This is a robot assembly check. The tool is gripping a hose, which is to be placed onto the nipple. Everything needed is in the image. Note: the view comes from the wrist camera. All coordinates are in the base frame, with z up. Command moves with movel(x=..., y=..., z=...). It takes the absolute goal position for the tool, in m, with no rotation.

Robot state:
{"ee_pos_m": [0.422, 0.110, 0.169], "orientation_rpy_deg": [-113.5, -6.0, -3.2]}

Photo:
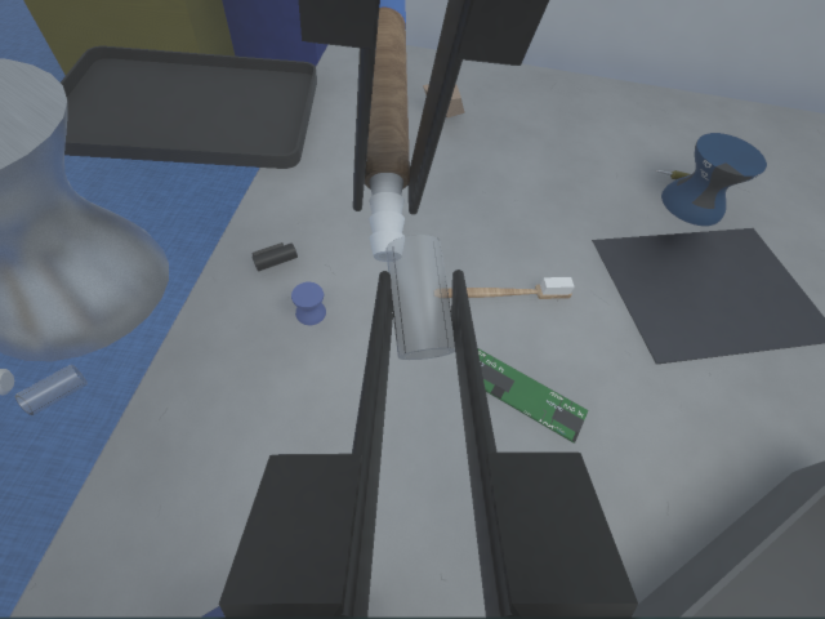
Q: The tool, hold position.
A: movel(x=0.422, y=0.110, z=0.169)
